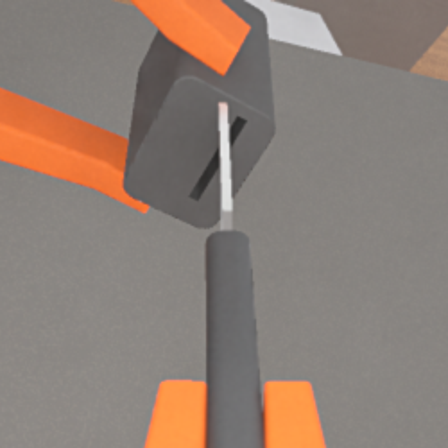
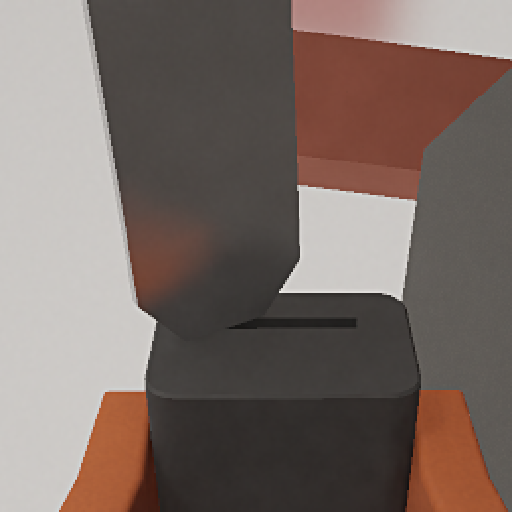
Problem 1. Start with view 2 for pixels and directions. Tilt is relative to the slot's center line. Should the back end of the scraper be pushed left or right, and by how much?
Right, 3°
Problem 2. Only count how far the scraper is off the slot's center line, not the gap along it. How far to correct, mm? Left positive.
-6.6 mm
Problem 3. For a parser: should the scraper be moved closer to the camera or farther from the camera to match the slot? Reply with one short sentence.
It should be moved farther from the camera.
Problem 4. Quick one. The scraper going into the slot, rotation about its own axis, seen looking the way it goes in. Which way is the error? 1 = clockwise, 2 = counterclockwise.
2
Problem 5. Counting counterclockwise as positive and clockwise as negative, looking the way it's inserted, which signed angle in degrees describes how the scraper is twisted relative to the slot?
29°
